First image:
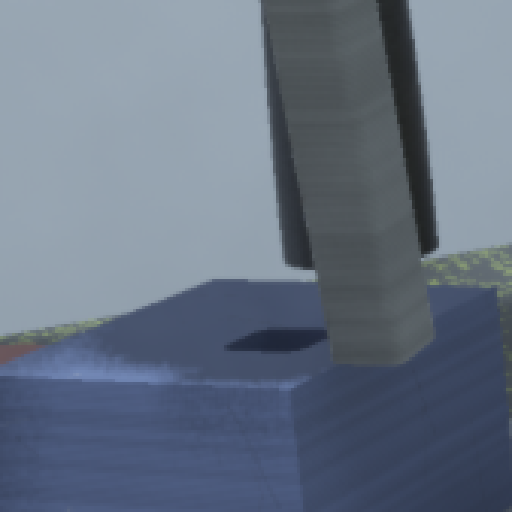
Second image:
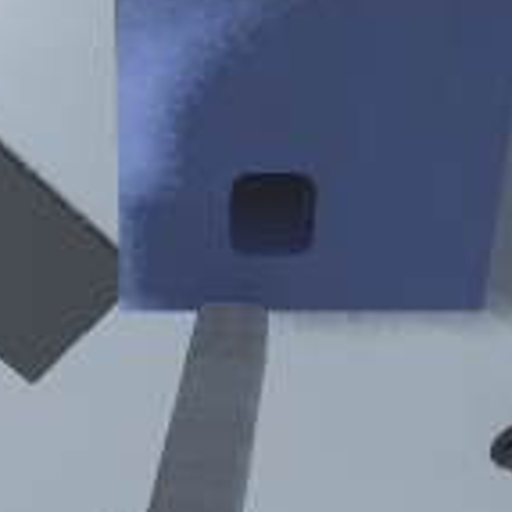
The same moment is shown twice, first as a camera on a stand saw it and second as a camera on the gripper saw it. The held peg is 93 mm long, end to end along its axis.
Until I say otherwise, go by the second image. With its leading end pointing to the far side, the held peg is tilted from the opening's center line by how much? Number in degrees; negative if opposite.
1

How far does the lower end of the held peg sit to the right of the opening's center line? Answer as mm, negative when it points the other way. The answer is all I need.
-8

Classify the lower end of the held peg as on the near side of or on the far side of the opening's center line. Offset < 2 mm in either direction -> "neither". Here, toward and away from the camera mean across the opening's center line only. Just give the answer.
Far side
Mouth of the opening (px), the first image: (281, 340)
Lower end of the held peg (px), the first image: (384, 348)
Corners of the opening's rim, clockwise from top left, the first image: (215, 350), (266, 327), (345, 330), (296, 353)
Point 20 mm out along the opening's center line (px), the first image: (264, 200)
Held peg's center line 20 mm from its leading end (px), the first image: (358, 209)
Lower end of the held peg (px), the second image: (232, 336)
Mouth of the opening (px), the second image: (272, 215)
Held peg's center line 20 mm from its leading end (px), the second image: (219, 399)
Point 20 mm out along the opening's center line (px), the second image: (281, 272)
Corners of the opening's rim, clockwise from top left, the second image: (230, 173), (318, 173), (312, 255), (228, 255)
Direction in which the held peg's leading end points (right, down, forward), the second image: [0.13, -0.61, 0.78]
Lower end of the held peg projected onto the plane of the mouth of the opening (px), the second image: (232, 333)
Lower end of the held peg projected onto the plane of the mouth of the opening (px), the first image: (384, 355)

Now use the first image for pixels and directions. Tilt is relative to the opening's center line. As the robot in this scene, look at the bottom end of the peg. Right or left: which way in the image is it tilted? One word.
right

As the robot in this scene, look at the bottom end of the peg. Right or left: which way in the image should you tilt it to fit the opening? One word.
left
